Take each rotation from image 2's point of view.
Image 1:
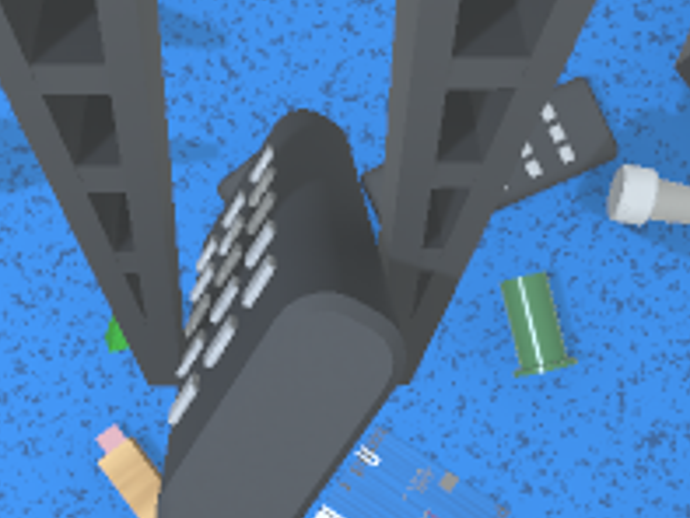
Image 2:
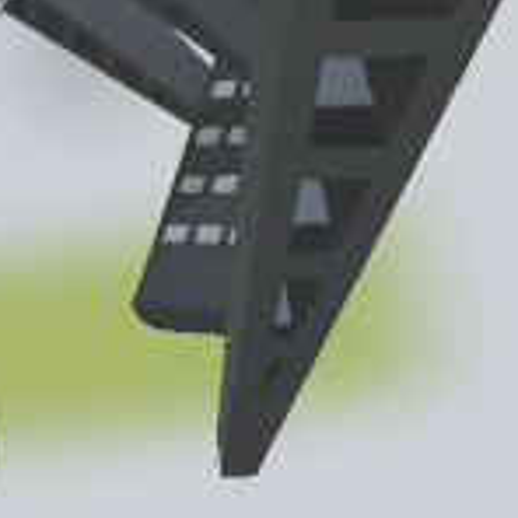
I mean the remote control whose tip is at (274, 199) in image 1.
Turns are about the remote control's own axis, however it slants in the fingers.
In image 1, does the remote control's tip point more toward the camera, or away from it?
away

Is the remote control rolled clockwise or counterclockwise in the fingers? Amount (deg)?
counterclockwise, 32 degrees

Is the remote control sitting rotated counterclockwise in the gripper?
yes

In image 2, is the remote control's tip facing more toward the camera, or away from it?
toward
